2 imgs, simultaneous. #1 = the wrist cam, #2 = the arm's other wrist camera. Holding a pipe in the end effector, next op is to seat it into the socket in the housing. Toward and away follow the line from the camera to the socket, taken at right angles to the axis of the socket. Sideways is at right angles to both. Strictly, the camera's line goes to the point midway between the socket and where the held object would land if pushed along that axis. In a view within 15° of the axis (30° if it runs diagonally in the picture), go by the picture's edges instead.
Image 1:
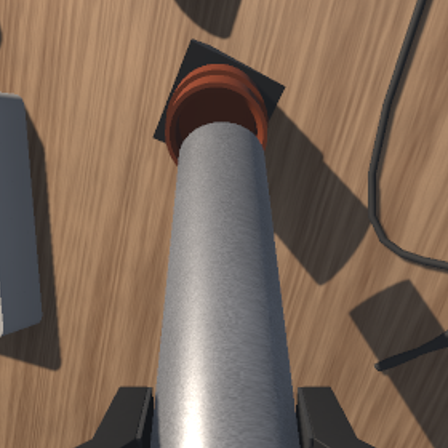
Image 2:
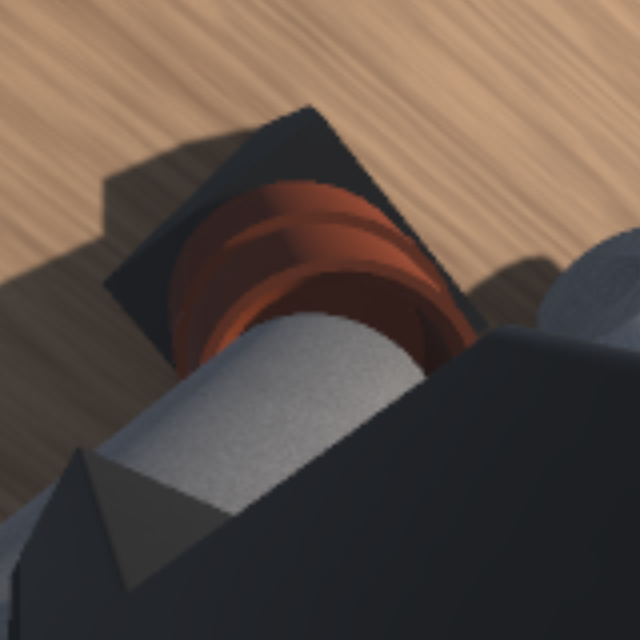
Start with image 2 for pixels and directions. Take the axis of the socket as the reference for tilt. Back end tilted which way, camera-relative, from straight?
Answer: Toward the camera.
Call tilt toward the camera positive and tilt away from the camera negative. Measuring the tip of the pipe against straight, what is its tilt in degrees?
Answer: -14°
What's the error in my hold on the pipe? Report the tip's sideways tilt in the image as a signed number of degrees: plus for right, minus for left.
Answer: 12°
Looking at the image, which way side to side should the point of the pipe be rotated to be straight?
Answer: Left
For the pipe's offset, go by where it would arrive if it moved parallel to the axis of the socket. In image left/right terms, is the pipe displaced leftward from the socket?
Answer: Yes
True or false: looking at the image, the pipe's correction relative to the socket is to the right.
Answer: True
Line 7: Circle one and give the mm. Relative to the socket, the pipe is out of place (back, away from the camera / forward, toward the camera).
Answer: Forward, toward the camera, 2.9 mm
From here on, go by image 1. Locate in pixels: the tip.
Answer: (221, 160)
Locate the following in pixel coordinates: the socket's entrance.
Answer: (216, 135)
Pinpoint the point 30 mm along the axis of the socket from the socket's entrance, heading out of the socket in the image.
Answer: (215, 156)
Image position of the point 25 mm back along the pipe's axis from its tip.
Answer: (222, 203)
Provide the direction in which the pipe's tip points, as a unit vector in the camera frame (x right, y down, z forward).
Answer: [-0.01, -0.70, 0.71]
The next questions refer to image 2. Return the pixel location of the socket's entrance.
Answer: (340, 398)
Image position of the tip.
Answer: (315, 437)
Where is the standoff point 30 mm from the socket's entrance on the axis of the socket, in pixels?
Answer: (386, 490)
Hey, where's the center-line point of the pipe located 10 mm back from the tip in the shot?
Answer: (303, 456)
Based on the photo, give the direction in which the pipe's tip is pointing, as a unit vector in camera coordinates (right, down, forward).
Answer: [0.36, -0.05, 0.93]
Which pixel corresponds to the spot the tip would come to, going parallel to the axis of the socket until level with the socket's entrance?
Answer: (298, 394)
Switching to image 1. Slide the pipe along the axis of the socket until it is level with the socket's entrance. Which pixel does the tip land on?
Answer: (221, 149)
